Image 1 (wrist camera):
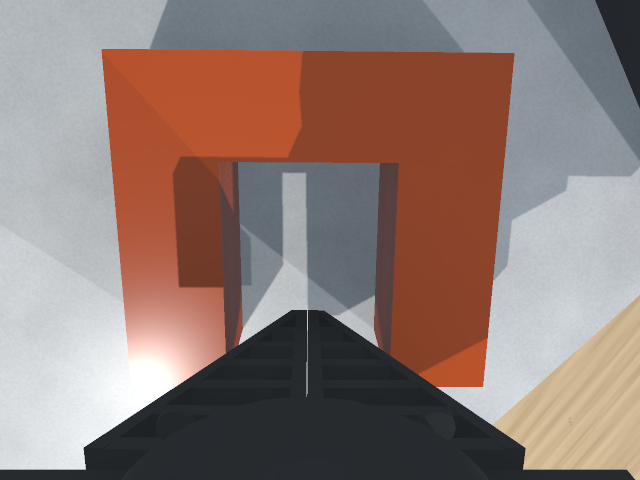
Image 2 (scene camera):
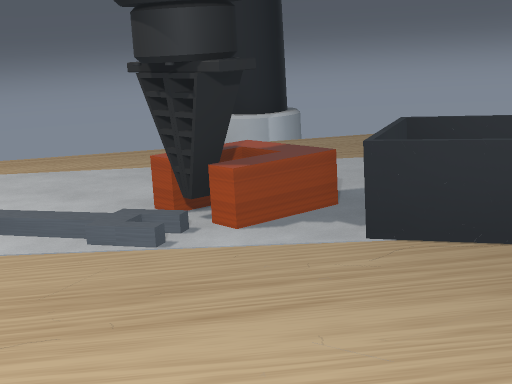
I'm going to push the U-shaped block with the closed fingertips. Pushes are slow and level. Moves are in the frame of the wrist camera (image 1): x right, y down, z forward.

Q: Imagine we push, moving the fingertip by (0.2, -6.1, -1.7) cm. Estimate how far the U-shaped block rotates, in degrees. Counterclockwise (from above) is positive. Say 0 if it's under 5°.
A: 0
